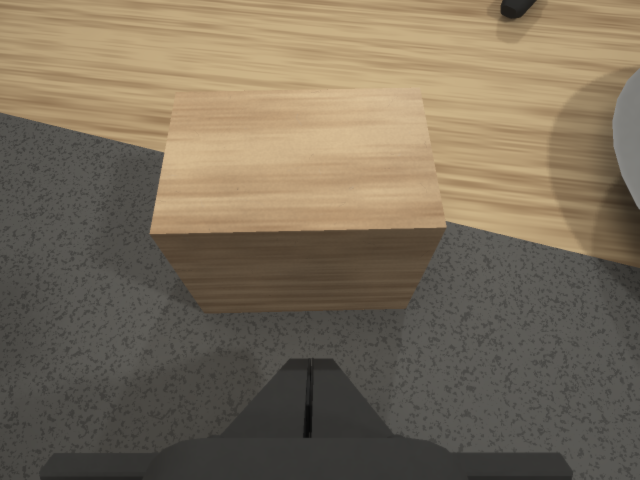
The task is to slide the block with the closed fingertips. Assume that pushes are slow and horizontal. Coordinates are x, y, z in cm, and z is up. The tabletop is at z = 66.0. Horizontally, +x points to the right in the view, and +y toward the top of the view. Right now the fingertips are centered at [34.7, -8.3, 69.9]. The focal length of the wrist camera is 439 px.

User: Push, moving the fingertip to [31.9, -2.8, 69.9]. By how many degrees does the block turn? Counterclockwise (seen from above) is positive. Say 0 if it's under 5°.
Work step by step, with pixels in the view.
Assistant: The push goes from [311, 374] to [235, 220].
In the view, it goes mostly up.
The center of mass is at [302, 211]. Projected to the push's height, it's at [301, 203].
The push's line passes left of the center of mass.
Pushing up, left of the center of mass, turns it clockwise.
Answer: -26

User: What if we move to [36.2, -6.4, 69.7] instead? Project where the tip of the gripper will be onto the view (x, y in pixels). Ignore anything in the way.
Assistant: [355, 317]

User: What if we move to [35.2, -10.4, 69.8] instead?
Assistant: [328, 449]

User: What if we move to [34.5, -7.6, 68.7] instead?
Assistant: [303, 360]

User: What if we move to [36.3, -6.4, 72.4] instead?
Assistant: [365, 282]
